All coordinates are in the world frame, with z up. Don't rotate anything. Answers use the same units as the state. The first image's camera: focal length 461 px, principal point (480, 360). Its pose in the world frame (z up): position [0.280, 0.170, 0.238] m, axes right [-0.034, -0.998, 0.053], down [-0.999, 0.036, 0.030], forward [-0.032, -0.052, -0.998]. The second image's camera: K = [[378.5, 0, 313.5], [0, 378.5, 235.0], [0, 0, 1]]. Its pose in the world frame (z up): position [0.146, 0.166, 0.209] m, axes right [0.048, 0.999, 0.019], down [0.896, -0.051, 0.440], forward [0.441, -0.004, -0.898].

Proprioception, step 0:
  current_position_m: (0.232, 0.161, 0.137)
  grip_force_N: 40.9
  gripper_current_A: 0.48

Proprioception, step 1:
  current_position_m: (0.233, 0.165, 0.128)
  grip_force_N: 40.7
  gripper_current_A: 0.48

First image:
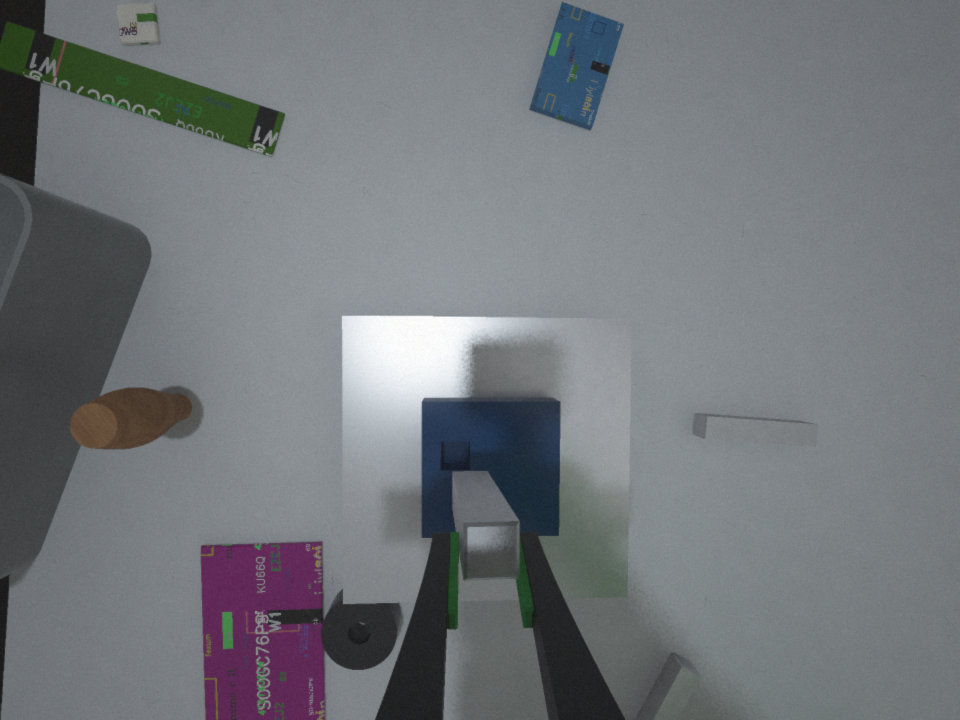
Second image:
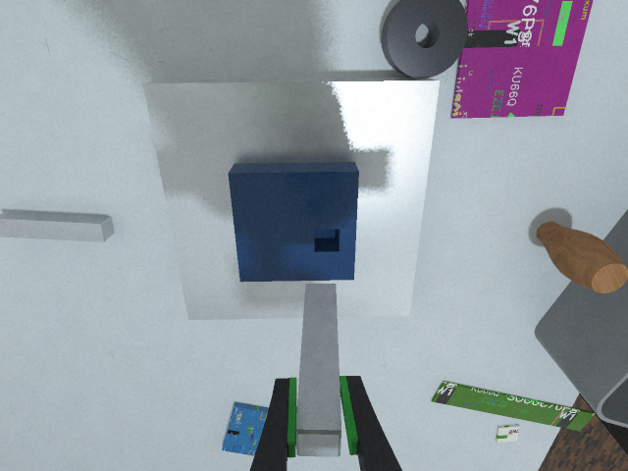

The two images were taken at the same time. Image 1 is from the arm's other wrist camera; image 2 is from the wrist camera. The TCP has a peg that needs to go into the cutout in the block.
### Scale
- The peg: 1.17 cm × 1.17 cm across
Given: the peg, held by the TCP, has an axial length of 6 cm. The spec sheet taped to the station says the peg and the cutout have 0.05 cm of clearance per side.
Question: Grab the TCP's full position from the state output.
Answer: (0.233, 0.165, 0.128)
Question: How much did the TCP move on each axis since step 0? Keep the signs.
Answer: (0.001, 0.004, -0.009)
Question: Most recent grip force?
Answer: 40.7 N
